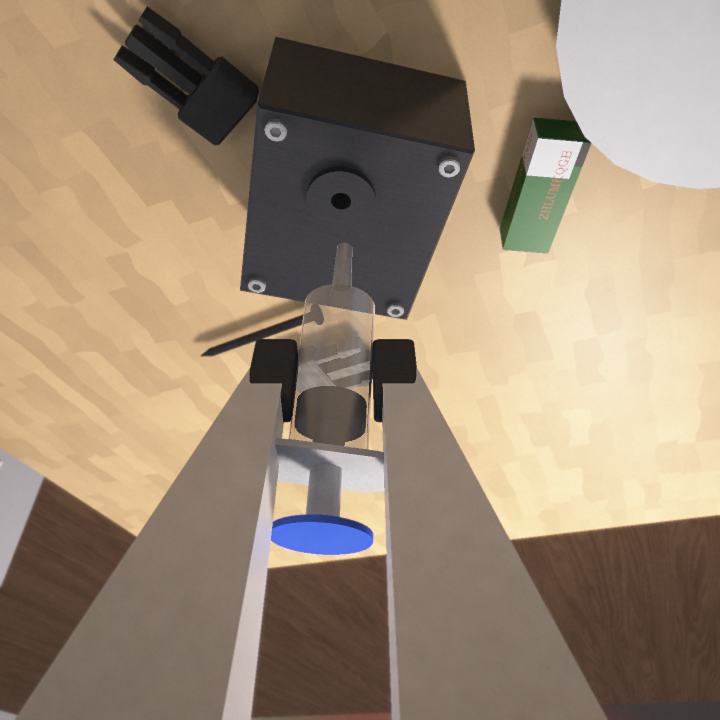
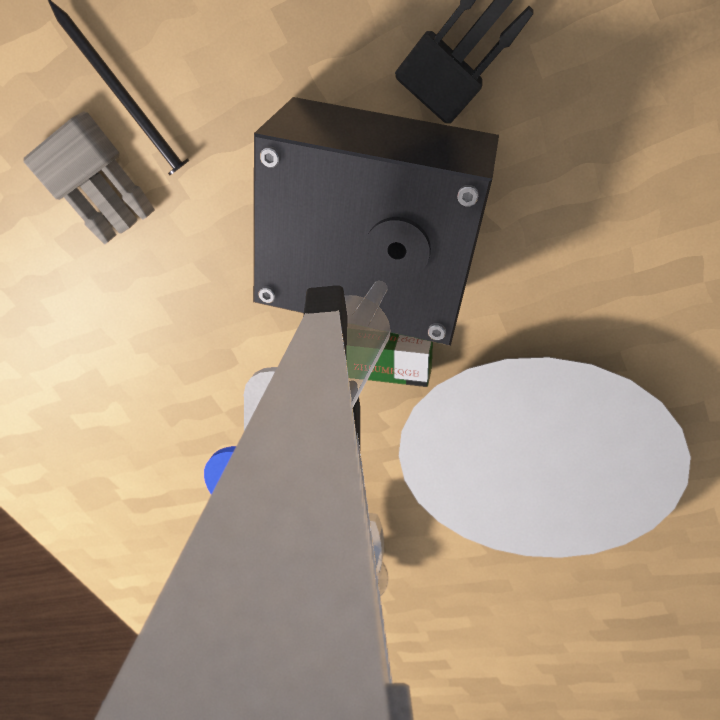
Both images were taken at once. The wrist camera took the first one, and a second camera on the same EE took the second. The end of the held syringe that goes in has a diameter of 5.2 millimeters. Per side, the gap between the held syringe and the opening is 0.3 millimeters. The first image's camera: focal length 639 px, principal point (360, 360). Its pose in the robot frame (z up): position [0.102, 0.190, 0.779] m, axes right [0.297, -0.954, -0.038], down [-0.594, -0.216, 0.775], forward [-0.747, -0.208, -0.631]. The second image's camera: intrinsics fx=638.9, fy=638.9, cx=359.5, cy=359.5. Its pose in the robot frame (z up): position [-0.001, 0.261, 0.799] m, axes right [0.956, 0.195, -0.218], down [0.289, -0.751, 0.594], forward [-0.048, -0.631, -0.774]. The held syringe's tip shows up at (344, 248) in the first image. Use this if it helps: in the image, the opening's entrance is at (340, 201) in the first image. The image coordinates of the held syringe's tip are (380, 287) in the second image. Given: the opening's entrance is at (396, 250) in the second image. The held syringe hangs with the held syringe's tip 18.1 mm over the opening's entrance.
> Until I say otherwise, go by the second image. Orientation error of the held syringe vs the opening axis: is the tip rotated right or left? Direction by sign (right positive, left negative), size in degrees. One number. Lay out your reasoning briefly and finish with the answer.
Tip at (380, 287)
20 mm back along its center line: (357, 325)
If it were straight, that would be at (365, 326)
The difference has a component of 8.2 px left
At about 3.9 px/mm, that's 8.2 / 3.9 = 2.1 mm
Its tail end leans asin(2.1 / 20) = 6° that way, so its tip points right
Final answer: 6
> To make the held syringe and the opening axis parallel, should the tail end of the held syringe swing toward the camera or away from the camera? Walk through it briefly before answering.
If it were straight, the held syringe would be seen about 33° from end-on
It's seen about 35° from end-on
Its tail end leans 35 - 33 = 2° away from the camera, so its tip points toward the camera
Final answer: toward
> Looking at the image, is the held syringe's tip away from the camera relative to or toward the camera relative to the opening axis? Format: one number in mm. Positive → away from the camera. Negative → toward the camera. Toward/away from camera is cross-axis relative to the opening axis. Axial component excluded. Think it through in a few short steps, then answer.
The second image: tip at (380, 287), opening at (396, 250)
The first image: tip at (344, 248), opening at (340, 201)
Let g be the gap along the axis, d the offset away from the second image's camera, and s the offset to the right in the second image
s ≈ -0.7 mm
In the second image it looks 11.0 mm out along the axis: 0.49 g + 0.87 d = 11.0
In the first image it looks 2.2 mm across the axis (right is positive): 0.96 d + 0.29 s = 2.2
Solving: g = 18.0 mm, d = 2.5 mm
Final answer: 2.5
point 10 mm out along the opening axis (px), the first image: (338, 223)
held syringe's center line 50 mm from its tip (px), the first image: (331, 412)
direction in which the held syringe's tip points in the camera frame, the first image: [0.05, -0.84, 0.54]
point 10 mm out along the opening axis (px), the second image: (390, 267)
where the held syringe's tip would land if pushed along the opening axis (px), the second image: (392, 256)
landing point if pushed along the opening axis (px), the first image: (348, 206)
